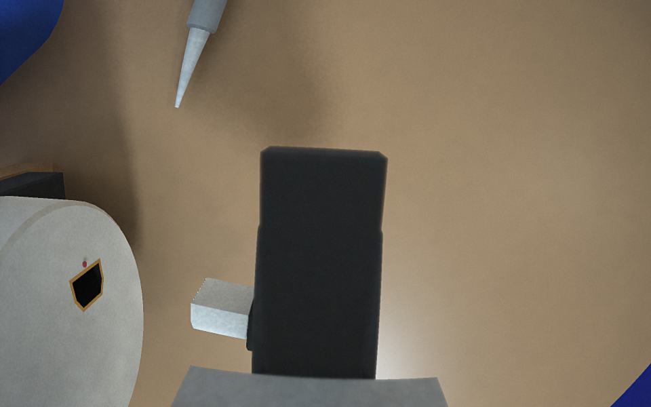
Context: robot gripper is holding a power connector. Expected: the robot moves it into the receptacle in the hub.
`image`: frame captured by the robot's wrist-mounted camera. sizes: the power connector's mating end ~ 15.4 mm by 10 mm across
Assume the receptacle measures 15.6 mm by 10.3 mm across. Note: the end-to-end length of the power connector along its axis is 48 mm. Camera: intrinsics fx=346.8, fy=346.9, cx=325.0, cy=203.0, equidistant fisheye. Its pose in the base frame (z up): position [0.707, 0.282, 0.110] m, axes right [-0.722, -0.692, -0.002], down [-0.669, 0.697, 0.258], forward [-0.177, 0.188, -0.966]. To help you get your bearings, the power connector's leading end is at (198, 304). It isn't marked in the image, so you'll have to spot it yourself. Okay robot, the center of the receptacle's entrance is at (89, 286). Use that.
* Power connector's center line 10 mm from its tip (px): (231, 311)
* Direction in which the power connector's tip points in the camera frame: [-0.98, -0.17, -0.07]

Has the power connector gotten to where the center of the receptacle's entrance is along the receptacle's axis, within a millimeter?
No
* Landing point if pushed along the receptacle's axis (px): (88, 286)
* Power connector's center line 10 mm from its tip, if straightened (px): (231, 307)
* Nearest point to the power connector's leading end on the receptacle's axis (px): (198, 303)

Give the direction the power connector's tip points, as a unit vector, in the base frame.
[0.84, 0.54, 0.03]

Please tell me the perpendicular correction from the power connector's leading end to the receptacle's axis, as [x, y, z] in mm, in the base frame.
[0.1, -0.1, -0.1]

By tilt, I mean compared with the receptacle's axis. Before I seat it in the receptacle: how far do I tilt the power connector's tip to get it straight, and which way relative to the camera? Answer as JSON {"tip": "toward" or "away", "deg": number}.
{"tip": "away", "deg": 6}

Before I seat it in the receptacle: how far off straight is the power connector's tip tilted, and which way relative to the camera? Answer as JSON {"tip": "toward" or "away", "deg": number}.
{"tip": "toward", "deg": 6}

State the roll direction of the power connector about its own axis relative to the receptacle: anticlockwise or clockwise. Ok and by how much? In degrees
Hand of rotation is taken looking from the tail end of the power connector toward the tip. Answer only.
0 deg

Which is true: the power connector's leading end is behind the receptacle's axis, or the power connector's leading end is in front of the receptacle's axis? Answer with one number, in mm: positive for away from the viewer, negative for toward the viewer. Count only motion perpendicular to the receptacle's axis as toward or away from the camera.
0

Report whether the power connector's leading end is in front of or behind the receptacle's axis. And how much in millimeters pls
0 mm

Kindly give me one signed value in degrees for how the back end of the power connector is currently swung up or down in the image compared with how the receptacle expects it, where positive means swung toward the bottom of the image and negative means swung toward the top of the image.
+6°
